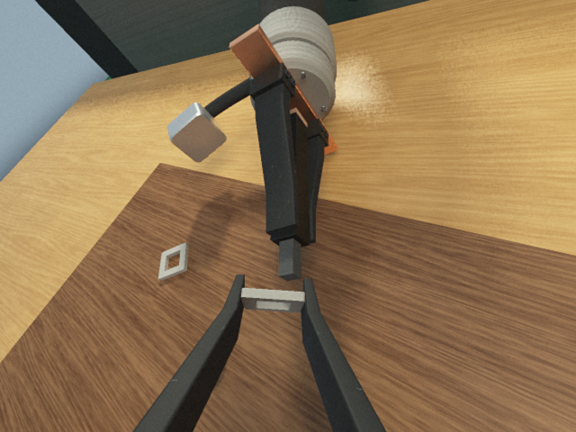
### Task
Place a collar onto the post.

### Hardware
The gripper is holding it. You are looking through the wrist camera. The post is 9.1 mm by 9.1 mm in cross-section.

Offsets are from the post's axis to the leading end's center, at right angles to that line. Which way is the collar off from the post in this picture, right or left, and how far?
Left, 8.6 mm
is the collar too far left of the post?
yes
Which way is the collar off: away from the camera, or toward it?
toward
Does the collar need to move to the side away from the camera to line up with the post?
Yes
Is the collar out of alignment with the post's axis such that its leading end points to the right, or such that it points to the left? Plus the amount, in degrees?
Right, 2°
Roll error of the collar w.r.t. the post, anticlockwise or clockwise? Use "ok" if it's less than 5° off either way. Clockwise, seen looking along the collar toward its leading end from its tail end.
Clockwise
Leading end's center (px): (273, 297)
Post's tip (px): (290, 277)
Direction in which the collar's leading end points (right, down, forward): [0.05, -0.88, 0.47]
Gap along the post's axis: 12.4 mm
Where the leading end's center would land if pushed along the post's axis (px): (274, 273)
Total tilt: 4°
